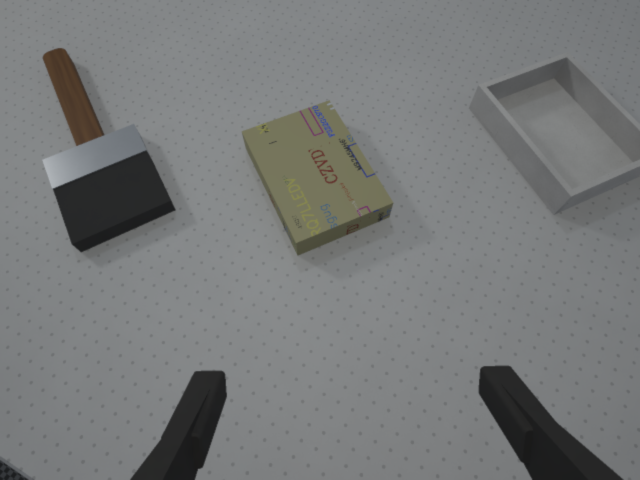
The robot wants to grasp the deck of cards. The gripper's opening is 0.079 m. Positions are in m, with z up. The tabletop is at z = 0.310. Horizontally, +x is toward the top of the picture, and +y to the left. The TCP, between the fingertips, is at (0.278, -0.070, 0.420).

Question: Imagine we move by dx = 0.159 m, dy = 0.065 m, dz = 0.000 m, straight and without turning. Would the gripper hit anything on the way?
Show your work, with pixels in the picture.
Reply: Path of the gripper's tip: (352, 382) to (204, 32)
Height above the table: 0.110 m to 0.110 m
Nothing is in the way.
Answer: No
